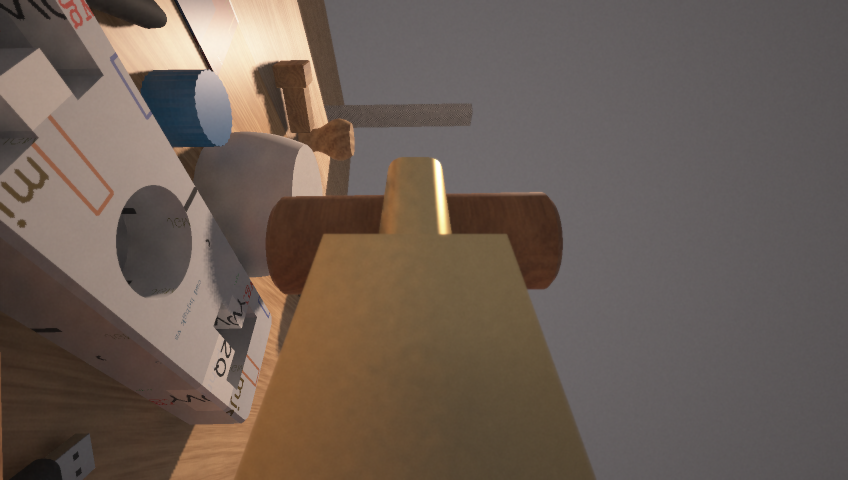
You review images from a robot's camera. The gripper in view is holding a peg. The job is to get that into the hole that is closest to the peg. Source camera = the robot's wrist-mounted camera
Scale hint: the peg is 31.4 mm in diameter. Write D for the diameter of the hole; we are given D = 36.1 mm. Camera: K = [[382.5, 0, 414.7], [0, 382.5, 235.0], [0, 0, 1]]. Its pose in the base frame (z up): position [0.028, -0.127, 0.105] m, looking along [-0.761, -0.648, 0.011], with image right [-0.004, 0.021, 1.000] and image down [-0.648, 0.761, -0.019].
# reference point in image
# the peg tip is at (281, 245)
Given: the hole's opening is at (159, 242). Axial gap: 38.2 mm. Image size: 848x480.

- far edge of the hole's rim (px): (192, 241)
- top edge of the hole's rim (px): (159, 185)
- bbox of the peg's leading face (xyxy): [265, 203, 294, 287]
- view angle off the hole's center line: 57°
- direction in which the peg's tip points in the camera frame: [-1.00, 0.02, -0.01]
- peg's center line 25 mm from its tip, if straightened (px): (359, 243)
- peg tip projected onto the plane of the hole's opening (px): (162, 247)

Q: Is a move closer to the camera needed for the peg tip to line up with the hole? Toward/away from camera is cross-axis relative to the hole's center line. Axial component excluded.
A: yes

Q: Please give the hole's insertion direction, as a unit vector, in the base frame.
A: [0.00, 0.00, -1.00]

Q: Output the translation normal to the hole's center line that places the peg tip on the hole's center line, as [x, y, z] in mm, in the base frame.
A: [2.2, -0.5, 0.0]

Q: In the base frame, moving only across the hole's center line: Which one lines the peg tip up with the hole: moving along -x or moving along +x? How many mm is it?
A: 2.2 mm +x
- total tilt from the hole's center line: 0°
